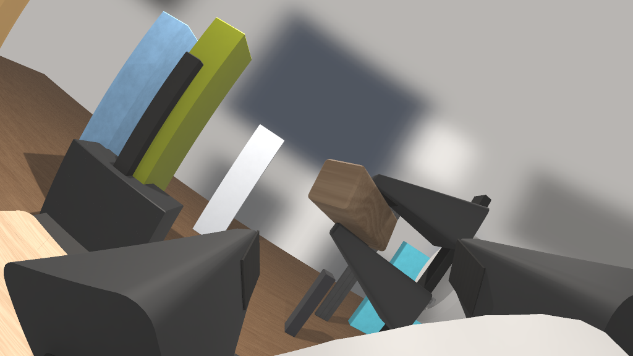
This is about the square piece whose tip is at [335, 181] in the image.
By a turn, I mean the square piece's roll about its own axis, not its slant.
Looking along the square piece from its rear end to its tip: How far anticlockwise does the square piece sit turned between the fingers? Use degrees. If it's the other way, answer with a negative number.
-15
